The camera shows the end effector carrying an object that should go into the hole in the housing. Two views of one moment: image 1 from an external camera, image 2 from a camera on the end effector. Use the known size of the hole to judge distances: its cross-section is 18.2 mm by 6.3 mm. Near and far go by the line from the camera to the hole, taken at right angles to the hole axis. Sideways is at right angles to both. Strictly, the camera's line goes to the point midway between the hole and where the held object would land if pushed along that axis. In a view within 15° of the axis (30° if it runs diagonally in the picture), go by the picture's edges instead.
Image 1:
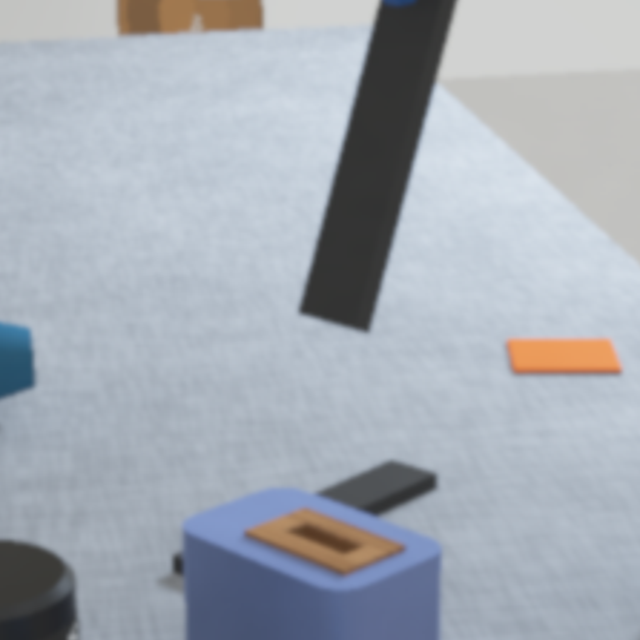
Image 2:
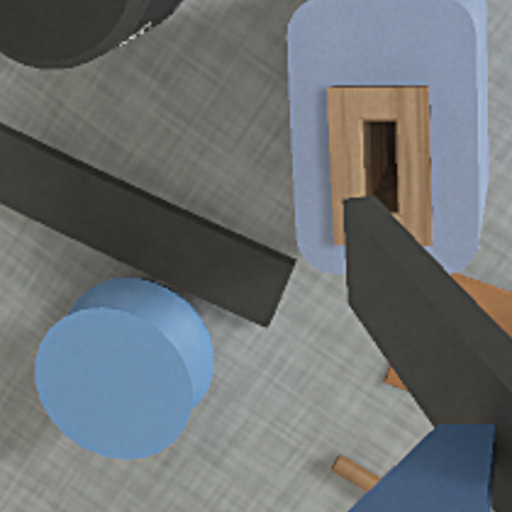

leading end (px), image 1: (333,323)
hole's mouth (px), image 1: (324,537)
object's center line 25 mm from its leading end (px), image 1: (363,207)
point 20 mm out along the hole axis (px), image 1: (323,451)
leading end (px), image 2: (360,249)
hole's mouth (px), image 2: (380,168)
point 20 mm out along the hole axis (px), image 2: (366,197)
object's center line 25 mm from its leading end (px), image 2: (404,304)
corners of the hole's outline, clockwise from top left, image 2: (361,120), (395,120), (398,214), (365,214)
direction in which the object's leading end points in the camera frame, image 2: [-0.33, -0.14, 0.93]
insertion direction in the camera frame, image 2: [0.04, -0.15, 0.99]
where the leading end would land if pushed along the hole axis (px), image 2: (395,168)
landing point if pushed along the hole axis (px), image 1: (333,534)

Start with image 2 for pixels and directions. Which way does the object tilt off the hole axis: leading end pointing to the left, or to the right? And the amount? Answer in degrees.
left, 19.4°

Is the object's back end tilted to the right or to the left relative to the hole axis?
right

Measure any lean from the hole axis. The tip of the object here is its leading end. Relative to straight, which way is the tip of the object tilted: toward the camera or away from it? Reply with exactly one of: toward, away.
away

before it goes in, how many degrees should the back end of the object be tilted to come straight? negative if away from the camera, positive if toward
-9.4°

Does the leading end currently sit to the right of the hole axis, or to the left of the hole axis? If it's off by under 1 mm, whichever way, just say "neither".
right

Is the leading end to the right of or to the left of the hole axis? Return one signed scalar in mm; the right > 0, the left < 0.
2.6
